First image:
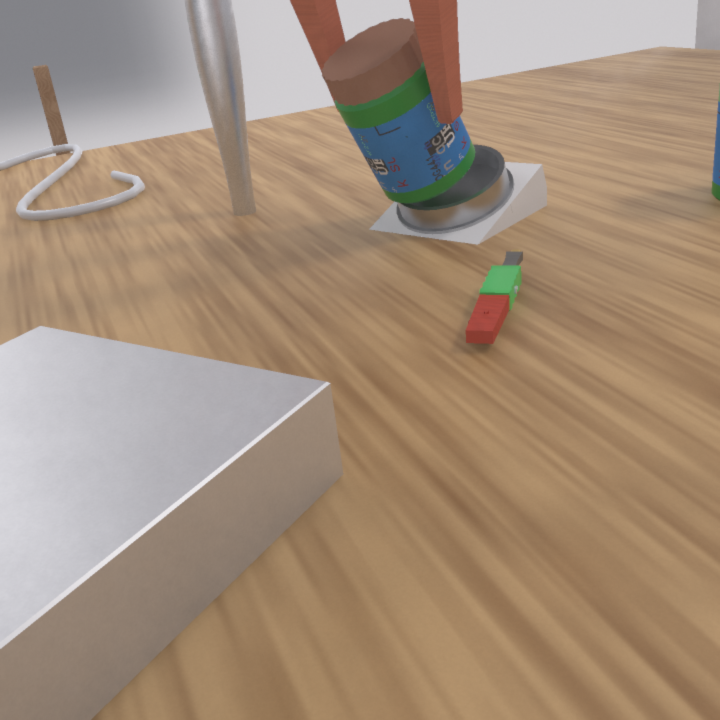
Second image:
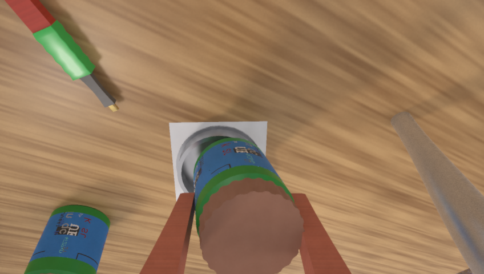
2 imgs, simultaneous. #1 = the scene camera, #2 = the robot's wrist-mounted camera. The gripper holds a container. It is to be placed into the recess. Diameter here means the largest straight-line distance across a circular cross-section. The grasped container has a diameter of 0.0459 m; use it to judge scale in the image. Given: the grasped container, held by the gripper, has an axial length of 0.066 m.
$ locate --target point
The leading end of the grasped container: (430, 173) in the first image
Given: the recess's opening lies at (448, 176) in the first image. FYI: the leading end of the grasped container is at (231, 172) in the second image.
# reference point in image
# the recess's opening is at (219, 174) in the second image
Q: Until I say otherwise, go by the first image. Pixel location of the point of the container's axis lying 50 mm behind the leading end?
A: (383, 81)
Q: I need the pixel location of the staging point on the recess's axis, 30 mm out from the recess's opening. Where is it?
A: (431, 118)
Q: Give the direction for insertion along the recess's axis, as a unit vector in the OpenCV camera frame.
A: [0.32, 0.70, 0.63]
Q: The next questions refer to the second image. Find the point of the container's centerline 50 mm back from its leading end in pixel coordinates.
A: (246, 217)
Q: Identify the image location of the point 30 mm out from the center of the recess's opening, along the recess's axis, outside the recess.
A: (219, 203)
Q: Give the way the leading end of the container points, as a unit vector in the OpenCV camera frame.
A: [-0.17, -0.30, 0.94]
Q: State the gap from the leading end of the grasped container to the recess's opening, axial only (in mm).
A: 3.2 mm
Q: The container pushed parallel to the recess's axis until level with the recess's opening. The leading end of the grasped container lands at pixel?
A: (230, 169)
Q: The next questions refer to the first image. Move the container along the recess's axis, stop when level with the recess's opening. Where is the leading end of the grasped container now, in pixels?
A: (432, 179)
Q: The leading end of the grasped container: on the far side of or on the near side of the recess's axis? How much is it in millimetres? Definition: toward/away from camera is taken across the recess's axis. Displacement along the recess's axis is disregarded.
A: far side, 2.2 mm
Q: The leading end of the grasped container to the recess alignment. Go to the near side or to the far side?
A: near side
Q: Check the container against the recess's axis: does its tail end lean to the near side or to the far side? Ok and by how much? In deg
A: 0°
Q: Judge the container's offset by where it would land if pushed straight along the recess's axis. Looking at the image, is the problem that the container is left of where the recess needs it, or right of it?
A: It's left of it.
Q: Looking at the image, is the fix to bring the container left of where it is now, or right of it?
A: The fix is to bring it right.
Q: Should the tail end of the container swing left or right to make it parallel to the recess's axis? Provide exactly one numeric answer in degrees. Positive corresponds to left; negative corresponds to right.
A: -8
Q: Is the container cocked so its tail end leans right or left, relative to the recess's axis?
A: left
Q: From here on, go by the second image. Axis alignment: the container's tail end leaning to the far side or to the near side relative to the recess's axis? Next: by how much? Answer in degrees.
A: near side, 6°
